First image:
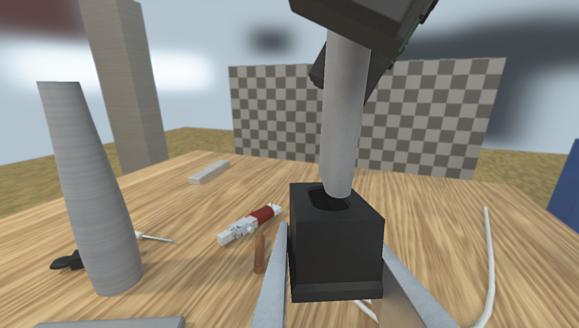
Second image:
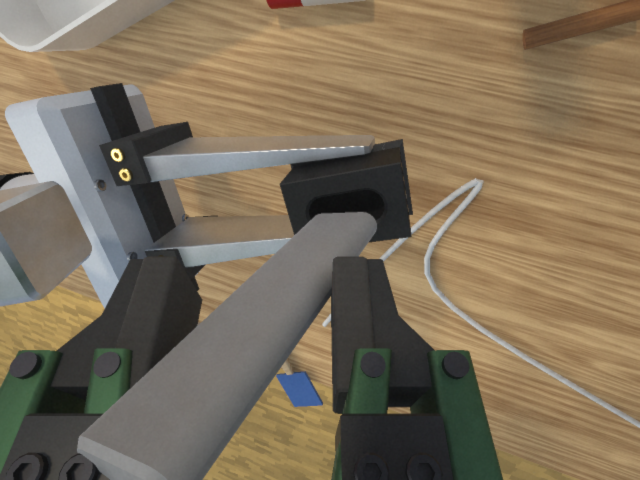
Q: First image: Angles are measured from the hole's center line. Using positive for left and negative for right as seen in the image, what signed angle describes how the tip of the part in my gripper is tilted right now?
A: 3°

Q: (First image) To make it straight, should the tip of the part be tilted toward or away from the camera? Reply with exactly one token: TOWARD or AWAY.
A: TOWARD

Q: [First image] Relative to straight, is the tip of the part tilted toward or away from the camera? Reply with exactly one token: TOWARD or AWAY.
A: AWAY

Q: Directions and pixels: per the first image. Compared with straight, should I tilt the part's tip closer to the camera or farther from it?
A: Closer to the camera.

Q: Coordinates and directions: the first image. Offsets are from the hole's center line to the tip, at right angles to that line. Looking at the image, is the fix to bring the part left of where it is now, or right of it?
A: The fix is to bring it left.

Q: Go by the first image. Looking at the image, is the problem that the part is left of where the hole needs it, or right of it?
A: It's right of it.

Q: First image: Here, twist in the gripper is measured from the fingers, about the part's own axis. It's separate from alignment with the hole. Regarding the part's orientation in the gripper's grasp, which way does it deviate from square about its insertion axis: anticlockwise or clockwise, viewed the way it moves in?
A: Anticlockwise

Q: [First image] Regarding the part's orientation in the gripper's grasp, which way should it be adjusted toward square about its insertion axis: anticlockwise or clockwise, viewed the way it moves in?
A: Clockwise

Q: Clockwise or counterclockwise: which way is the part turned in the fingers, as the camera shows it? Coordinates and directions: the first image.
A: counterclockwise
